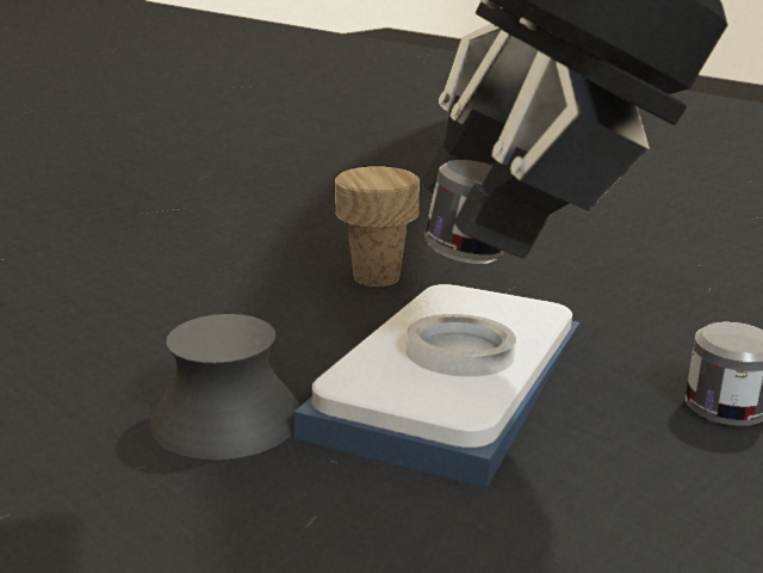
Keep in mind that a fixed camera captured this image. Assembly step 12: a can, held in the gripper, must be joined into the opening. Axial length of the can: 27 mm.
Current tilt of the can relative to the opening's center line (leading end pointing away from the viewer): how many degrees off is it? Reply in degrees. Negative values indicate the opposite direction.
3
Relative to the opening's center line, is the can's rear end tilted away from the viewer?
No
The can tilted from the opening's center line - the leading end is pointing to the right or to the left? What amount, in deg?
9 degrees left
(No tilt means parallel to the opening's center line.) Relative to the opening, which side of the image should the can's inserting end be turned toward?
Right
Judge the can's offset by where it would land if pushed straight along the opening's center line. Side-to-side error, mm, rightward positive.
-1.7 mm
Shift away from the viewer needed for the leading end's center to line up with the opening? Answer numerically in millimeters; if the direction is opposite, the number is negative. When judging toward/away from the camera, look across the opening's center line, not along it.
0.7
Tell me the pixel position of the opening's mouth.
(461, 333)
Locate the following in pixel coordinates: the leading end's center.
(462, 249)
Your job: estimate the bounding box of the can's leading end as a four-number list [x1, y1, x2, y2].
[428, 235, 495, 263]
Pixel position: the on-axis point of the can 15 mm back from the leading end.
(472, 206)
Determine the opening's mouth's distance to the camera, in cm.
31.8 cm
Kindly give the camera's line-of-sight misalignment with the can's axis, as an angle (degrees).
70
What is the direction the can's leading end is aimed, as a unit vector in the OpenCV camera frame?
[-0.19, 0.90, 0.40]
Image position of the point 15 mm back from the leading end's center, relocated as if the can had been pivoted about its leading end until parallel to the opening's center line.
(465, 204)
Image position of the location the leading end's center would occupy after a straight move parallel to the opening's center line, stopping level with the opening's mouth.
(456, 333)
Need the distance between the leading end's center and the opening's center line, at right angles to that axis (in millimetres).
1.9
